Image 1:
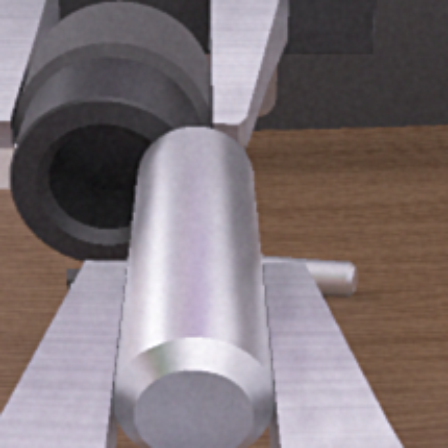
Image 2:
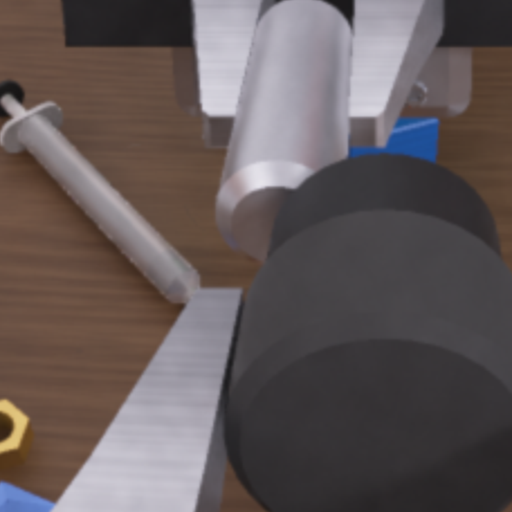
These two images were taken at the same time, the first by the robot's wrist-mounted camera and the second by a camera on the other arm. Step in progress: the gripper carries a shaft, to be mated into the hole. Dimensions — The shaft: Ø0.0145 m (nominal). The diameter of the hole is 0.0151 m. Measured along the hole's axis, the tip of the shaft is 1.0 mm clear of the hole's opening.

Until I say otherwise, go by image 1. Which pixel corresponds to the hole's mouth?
[105, 186]
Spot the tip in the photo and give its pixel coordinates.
[195, 172]
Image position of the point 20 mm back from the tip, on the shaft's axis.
[195, 250]
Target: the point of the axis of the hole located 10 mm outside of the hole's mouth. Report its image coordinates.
[98, 226]
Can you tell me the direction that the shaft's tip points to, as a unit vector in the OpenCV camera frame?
[0.02, -0.28, 0.96]
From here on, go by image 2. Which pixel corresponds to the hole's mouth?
[384, 252]
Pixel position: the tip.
[277, 226]
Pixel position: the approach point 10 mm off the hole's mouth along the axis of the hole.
[384, 207]
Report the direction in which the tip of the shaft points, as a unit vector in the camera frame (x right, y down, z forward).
[0.00, 0.40, -0.92]
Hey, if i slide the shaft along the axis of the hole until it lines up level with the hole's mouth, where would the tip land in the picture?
[277, 230]
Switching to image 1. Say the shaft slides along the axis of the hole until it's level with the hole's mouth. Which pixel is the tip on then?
[195, 168]
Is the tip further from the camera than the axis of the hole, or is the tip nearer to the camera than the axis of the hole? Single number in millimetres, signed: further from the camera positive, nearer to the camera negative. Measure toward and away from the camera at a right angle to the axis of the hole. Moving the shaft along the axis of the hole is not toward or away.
-4
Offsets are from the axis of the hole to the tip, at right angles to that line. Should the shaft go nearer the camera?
No
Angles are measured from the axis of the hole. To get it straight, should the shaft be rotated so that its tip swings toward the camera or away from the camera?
Toward the camera
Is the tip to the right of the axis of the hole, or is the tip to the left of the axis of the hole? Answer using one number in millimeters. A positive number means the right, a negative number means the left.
11
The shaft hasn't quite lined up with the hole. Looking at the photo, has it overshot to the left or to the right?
It has overshot to the right.
